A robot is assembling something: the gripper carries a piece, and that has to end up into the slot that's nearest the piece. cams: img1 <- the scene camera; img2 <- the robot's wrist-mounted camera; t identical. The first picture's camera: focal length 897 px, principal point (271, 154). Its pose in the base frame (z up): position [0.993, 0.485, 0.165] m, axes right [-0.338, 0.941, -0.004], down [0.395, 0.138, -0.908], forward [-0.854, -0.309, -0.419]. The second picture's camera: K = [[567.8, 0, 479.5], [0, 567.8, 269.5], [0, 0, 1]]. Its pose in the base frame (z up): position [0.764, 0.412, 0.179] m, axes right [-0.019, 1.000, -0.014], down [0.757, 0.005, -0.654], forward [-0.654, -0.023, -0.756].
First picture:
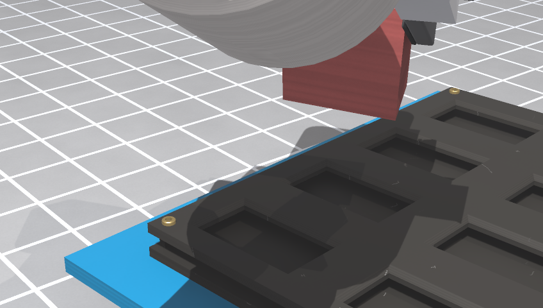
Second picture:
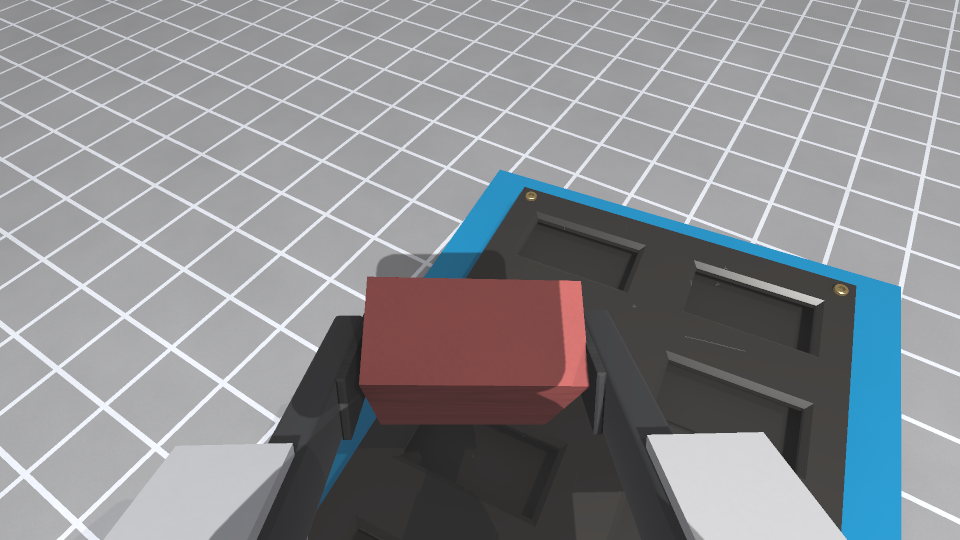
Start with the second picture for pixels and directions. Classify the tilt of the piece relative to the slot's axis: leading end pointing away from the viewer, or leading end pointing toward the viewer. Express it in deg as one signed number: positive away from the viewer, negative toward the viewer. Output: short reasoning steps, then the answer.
If it were straight, the piece would be seen about 30° from end-on
It's seen about 13° from end-on
Its top leans 30 - 13 = 17° toward the viewer, so its leading end points away from the viewer
So: 17
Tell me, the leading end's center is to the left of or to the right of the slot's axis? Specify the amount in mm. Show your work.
Leading end at (463, 383), slot at (479, 449)
Gap along the axis ≈ 38.9 mm
Pushed straight in, it lands at (468, 445)
Its miss has a component of 11.3 px to the left
Scale that way ≈ 3.16 px/mm
Offset = 11.3 / 3.16 = 3.6 mm
So: 3.6 mm left
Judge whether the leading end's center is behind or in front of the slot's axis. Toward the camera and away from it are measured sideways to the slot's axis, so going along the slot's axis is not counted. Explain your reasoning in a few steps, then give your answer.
The second picture: leading end at (463, 383), slot at (479, 449)
The first picture: leading end at (345, 92), slot at (350, 188)
Let g be the gap along the axis, d the offset away from the second picture's camera, and s the offset to the right in the second picture
s ≈ -3.6 mm
In the second picture it looks 16.9 mm out along the axis: 0.4 g + 0.92 d + 0.02 s = 16.9
In the first picture it looks 35.7 mm out along the axis: 0.89 g + 0.45 d - 0.08 s = 35.7
Solving: g = 39.0 mm, d = 1.5 mm
So: Behind
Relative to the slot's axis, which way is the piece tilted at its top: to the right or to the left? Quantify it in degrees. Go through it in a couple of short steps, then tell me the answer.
Leading end at (463, 383)
30 mm back along its center line: (470, 353)
If it were straight, that would be at (459, 317)
The difference has a component of 9.7 px to the right
At about 4.51 px/mm, that's 9.7 / 4.51 = 2.2 mm
Its top leans asin(2.2 / 30) = 4° that way, so its leading end points to the left
So: 4 degrees right
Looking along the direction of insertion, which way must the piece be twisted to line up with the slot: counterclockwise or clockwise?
clockwise
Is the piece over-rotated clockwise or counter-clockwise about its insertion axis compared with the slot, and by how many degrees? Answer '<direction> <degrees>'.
counter-clockwise 27
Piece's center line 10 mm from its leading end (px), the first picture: (346, 71)
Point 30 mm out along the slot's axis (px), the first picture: (352, 117)
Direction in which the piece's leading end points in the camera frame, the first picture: [0.01, 0.74, 0.68]
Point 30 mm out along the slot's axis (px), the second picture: (478, 404)
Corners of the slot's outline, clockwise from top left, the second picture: (434, 391), (560, 446), (531, 517), (398, 453)
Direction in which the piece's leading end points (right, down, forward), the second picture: [-0.08, 0.40, 0.91]
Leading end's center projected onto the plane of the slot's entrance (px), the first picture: (342, 185)
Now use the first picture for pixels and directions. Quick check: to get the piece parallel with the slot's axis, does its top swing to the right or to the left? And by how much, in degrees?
1 degree left
